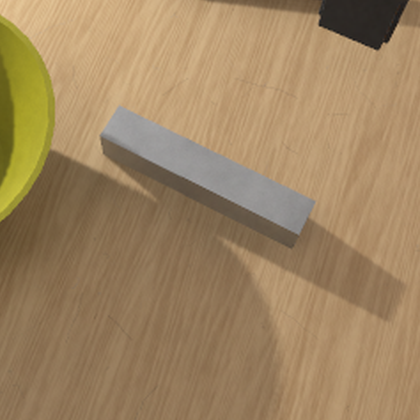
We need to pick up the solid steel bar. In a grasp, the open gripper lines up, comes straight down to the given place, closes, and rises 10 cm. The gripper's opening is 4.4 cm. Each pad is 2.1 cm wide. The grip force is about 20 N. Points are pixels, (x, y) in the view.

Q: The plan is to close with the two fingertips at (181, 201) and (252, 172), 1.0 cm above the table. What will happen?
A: A finger hits the solid steel bar on the way in.
